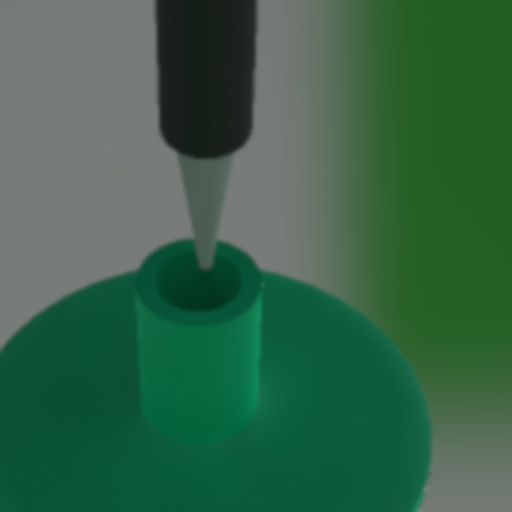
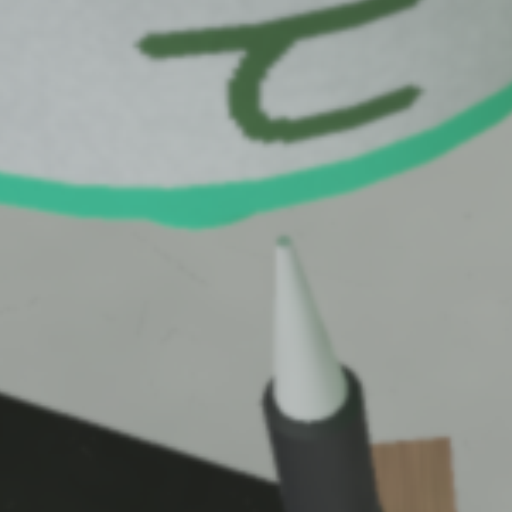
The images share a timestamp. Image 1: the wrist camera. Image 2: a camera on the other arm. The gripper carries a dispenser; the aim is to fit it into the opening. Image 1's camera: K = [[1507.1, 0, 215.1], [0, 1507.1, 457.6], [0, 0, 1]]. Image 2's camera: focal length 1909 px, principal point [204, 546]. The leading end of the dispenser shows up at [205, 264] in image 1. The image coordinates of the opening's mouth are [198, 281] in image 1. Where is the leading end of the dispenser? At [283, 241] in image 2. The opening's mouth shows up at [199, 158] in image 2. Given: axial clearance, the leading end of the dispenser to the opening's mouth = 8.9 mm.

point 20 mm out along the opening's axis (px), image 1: [197, 147]
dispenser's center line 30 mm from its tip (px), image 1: [206, 58]
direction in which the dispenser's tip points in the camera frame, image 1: [-0.01, 0.55, 0.84]
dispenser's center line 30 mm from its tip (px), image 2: [322, 453]
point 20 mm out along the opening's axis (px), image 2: [210, 321]
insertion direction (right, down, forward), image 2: [-0.05, -0.54, -0.84]
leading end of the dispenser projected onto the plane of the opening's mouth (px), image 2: [281, 164]
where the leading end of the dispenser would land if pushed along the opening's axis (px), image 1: [205, 320]

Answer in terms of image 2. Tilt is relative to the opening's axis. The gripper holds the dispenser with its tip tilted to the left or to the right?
The tip is tilted to the left.

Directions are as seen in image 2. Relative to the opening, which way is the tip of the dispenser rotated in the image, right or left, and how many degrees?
Left, 6 degrees

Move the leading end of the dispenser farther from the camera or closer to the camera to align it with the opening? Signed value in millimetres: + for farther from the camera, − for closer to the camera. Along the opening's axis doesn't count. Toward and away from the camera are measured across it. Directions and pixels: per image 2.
1.2

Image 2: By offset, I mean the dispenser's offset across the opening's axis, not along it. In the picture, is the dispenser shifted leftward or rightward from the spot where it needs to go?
It's shifted rightward.

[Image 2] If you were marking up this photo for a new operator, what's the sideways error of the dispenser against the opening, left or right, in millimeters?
Right, 6.5 mm
